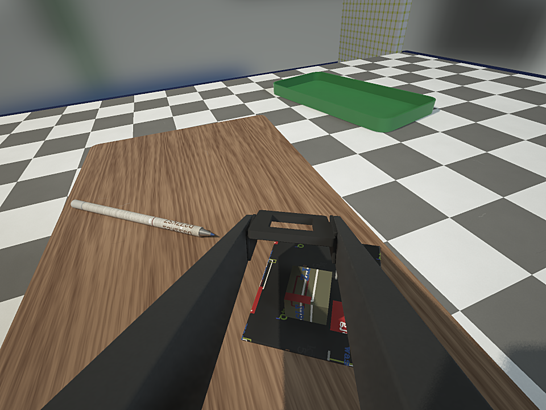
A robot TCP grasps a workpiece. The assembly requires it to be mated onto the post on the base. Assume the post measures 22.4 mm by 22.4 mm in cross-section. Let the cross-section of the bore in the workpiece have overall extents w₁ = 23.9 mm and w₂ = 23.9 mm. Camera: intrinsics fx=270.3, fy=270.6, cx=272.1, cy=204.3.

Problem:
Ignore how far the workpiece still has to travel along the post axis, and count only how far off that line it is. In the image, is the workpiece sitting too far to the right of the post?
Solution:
No
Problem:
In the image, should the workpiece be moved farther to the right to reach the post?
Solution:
Yes
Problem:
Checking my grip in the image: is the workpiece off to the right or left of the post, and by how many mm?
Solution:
Left, 9.7 mm
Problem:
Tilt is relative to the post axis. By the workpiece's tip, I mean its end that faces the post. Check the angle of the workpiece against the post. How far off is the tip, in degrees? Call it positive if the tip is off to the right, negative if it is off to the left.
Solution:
-5°
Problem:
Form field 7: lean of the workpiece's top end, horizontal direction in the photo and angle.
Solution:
Right, 5°
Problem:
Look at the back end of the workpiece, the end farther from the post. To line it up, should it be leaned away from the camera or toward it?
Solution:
Toward it
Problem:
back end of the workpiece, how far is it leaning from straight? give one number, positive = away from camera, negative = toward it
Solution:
+26°
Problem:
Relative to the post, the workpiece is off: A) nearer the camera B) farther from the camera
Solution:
B
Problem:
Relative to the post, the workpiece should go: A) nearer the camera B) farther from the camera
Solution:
A
